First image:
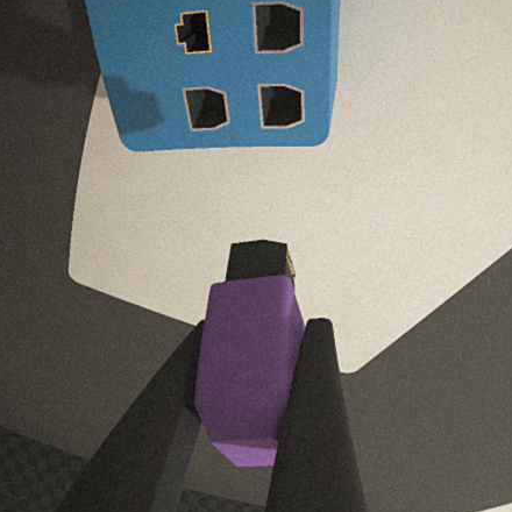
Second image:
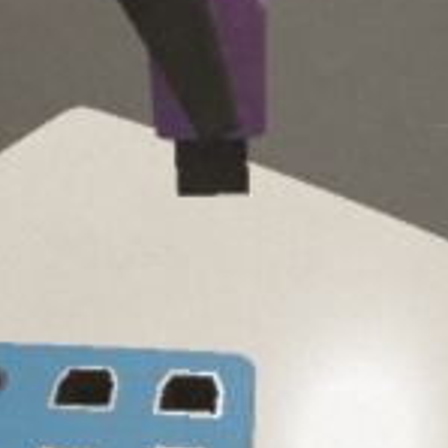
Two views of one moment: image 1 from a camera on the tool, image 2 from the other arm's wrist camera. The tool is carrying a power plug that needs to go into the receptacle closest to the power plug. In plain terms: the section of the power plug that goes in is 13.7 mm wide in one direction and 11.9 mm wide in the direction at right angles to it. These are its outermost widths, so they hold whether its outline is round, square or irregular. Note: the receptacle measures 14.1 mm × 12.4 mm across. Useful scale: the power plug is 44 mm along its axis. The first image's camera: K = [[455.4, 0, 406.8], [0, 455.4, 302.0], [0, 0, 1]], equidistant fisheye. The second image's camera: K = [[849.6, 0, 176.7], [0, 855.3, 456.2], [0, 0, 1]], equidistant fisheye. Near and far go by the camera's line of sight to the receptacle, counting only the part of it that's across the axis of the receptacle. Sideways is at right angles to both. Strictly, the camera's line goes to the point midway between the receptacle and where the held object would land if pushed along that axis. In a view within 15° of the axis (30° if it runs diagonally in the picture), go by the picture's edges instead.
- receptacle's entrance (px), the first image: (281, 106)
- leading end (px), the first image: (265, 260)
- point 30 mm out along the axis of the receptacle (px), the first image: (263, 162)
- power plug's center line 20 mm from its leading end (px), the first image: (258, 337)
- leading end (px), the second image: (212, 181)
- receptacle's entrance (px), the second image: (190, 393)
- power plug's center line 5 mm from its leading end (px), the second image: (211, 159)
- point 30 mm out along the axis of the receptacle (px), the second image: (183, 299)
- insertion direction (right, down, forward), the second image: [0.06, 0.61, 0.79]
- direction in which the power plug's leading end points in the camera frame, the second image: [0.06, 0.67, 0.74]
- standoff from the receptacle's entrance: 58 mm
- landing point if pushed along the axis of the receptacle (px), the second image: (220, 381)
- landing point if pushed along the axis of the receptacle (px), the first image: (296, 125)
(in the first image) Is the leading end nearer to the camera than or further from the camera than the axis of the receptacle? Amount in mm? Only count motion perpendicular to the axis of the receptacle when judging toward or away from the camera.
5 mm further
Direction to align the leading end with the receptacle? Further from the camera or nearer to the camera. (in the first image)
nearer
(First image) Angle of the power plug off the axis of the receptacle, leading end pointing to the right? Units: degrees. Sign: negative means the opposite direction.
-4
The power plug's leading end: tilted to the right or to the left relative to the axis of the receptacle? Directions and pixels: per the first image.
left
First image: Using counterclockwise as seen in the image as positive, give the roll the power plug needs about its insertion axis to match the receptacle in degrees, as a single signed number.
-6
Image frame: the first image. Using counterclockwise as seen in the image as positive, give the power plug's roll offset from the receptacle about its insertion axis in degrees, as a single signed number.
6
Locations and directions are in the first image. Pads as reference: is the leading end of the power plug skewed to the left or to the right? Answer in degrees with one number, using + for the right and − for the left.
-6
